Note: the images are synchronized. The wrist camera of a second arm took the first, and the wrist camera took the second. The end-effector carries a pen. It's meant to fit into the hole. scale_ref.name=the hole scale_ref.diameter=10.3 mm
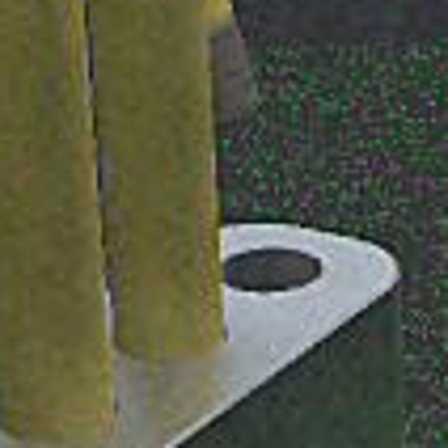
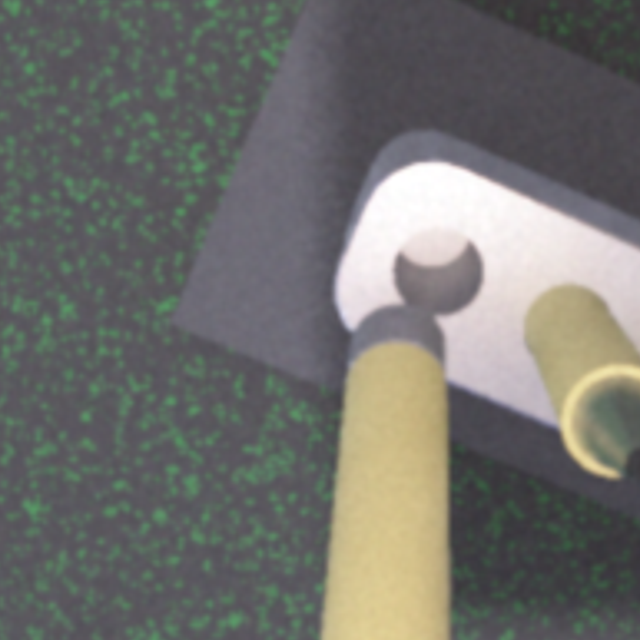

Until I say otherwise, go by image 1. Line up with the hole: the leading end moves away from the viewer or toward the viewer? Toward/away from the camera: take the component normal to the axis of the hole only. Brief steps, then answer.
Leading end at x=214, y=123, hole at x=269, y=269
Gap along the axis ≈ 13.0 mm
Pushed straight in, it lands at x=221, y=249
Its miss has a component of 23.0 px away from the viewer
Scale that way ≈ 4.25 px/mm
Offset = 23.0 / 4.25 = 5.4 mm
So: Toward

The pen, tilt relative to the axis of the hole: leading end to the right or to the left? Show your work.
Leading end at x=214, y=123
10 mm back along its center line: x=182, y=25
If it were straight, that would be at x=208, y=23
The difference has a component of 26.1 px to the left
At about 10.66 px/mm, that's 26.1 / 10.66 = 2.4 mm
Its rear end leans asin(2.4 / 10) = 14° that way, so its leading end points to the right
So: Right

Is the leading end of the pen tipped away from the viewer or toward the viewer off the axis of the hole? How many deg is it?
Toward, 4°
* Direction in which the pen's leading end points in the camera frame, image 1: [0.29, 0.92, 0.24]
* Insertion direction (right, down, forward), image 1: [0.05, 0.95, 0.32]
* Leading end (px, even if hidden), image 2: x=398, y=342
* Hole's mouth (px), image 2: x=438, y=271
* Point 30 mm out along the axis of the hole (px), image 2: x=445, y=319
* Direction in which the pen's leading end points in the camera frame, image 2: [-0.07, -0.56, 0.83]
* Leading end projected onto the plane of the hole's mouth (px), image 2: x=398, y=320
